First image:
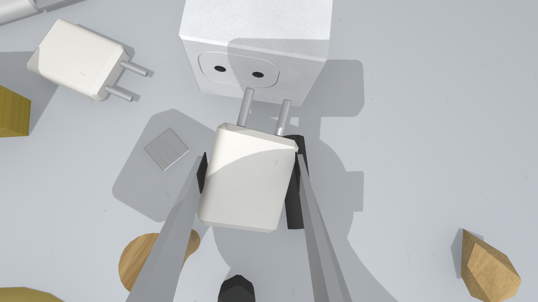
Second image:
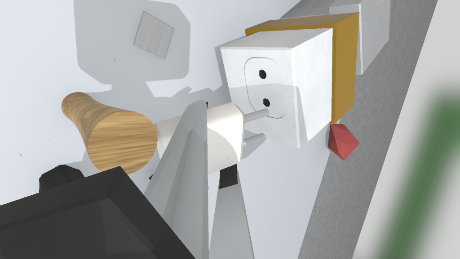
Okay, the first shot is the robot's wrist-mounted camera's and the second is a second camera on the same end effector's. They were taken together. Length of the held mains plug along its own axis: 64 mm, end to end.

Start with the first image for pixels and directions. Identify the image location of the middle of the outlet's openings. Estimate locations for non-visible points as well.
(239, 71)
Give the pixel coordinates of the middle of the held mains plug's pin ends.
(269, 94)
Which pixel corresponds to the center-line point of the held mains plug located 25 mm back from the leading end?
(256, 146)
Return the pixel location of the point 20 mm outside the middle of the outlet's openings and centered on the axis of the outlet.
(233, 109)
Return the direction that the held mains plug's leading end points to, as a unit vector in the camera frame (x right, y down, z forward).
[0.25, -0.96, -0.08]
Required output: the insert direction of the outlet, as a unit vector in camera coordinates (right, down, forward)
[0.12, -0.97, 0.20]
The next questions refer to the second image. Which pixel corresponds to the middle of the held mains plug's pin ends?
(265, 124)
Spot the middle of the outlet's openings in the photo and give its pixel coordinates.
(264, 88)
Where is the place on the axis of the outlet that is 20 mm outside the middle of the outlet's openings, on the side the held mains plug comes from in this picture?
(242, 102)
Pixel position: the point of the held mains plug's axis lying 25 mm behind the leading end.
(228, 136)
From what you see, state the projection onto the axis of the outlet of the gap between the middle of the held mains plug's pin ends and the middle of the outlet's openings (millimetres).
13.4 mm
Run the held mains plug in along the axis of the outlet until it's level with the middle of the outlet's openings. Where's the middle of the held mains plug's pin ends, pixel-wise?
(278, 114)
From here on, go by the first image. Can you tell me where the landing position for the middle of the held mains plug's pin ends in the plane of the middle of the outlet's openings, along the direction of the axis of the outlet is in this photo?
(273, 68)
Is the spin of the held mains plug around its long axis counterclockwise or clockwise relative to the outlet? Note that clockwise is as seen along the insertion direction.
Clockwise
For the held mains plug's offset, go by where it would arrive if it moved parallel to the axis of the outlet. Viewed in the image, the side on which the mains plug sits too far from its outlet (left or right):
Right
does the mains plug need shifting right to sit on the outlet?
no
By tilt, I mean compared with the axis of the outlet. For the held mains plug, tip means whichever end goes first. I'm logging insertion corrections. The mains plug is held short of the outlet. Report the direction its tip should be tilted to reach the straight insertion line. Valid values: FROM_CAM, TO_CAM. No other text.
FROM_CAM
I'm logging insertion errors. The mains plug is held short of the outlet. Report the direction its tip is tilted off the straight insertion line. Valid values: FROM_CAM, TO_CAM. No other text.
TO_CAM
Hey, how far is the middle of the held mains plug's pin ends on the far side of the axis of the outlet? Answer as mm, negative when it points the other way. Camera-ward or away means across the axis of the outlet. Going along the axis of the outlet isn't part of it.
-9.4
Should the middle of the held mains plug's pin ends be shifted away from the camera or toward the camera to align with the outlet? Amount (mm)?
Away, 9.4 mm
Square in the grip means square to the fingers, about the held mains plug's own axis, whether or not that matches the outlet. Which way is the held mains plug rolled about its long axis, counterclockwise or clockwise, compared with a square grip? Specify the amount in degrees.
Clockwise, 19°
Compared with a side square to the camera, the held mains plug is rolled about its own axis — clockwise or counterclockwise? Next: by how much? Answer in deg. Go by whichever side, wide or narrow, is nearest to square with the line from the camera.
Clockwise, 17°
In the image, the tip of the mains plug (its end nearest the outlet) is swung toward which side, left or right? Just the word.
right
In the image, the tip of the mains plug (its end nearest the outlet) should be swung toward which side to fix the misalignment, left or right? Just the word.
left
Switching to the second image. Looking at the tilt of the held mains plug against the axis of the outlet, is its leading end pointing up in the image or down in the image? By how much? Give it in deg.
Down, 15°
